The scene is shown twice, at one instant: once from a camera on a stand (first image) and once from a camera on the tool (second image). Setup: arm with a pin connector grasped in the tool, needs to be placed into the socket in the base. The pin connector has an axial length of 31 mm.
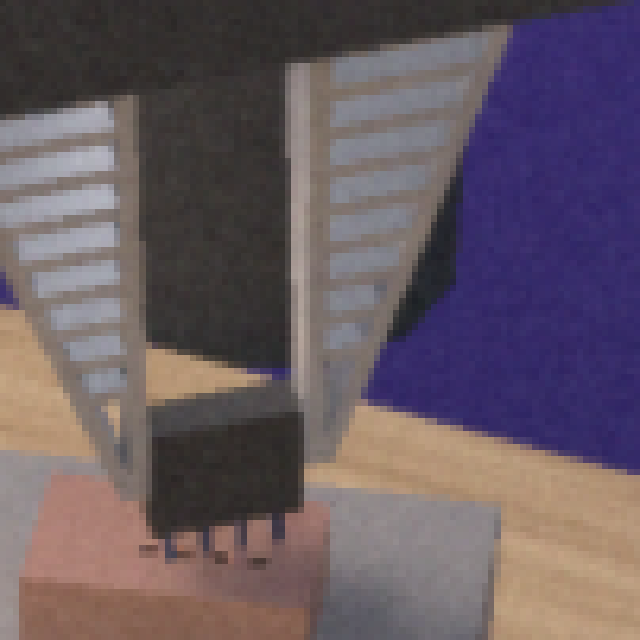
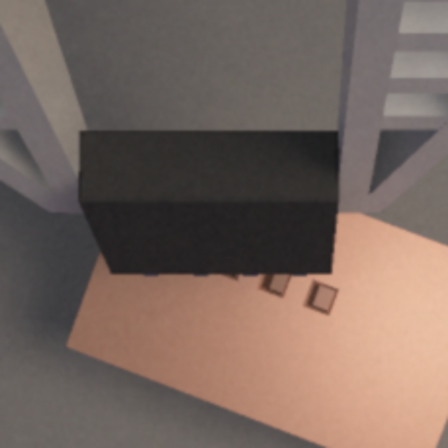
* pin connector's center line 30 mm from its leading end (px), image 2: [209, 168]
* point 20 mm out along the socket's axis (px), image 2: [225, 264]
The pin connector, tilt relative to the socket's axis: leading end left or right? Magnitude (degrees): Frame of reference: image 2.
left, 5 degrees
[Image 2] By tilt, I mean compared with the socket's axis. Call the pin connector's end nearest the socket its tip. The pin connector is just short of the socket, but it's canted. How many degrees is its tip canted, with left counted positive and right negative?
+5°
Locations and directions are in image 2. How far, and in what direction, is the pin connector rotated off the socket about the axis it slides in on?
22 degrees counterclockwise
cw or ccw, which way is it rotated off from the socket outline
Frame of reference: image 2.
ccw
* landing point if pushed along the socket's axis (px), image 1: [223, 553]
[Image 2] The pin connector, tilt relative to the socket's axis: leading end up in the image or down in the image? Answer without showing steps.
down
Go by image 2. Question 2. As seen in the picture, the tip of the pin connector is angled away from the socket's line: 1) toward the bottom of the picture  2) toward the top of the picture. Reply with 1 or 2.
1
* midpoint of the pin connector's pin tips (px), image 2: [225, 269]
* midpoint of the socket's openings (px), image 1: [204, 554]
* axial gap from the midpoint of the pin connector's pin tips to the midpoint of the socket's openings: 1.1 mm
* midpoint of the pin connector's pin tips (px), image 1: [223, 546]
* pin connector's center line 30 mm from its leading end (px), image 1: [219, 412]
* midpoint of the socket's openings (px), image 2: [252, 271]
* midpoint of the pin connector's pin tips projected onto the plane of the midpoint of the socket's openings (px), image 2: [227, 269]
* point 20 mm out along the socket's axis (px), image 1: [207, 438]
